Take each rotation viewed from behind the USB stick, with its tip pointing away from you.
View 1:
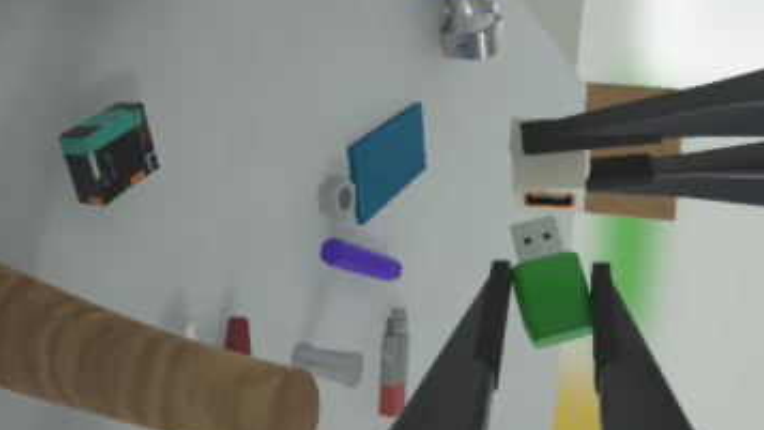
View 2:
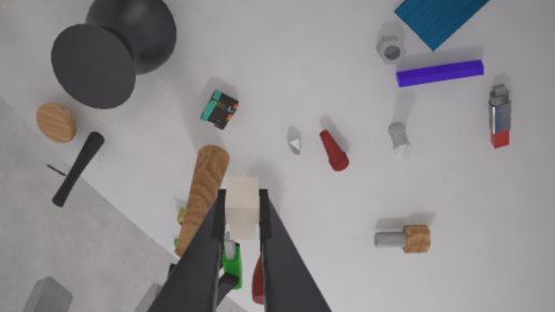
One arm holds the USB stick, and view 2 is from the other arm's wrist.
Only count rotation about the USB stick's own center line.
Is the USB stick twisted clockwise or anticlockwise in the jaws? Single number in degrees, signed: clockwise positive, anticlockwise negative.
1
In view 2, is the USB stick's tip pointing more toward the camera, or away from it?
toward
